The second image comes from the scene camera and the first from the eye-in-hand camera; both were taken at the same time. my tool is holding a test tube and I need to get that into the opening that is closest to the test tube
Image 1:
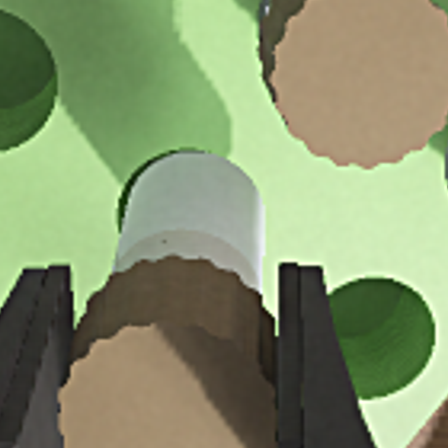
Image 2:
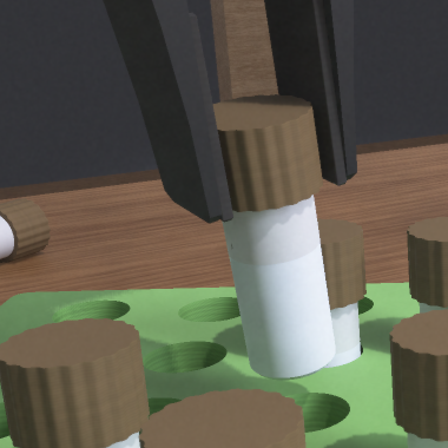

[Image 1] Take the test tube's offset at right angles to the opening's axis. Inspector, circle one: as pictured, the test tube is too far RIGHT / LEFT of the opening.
Right

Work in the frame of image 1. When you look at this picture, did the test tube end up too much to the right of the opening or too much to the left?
right

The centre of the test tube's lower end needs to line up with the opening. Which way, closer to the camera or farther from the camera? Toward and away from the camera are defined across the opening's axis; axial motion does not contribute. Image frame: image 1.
Farther

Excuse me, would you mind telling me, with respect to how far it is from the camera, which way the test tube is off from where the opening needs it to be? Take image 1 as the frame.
Too near the camera

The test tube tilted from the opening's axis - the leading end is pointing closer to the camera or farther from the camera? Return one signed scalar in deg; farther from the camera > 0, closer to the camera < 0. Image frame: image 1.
-3.4

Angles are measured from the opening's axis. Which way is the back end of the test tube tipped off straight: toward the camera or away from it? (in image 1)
The back end is tipped away from the camera.

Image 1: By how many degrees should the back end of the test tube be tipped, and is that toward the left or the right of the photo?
7.5°, toward the right.

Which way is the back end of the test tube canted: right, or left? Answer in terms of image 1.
It's canted left.

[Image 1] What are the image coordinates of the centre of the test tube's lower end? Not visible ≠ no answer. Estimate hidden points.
(196, 213)

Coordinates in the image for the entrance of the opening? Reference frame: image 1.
(187, 217)

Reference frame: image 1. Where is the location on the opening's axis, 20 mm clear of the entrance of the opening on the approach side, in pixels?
(197, 270)

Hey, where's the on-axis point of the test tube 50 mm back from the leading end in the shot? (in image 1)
(169, 418)

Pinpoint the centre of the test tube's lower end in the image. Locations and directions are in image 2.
(293, 359)

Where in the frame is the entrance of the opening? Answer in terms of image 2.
(303, 412)

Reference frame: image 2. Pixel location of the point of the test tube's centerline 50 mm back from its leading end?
(252, 114)

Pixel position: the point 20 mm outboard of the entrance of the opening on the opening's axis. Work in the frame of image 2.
(296, 317)

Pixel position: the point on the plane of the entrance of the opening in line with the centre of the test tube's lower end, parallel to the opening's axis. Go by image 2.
(297, 405)

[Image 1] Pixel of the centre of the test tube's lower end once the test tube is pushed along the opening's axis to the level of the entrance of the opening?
(191, 189)
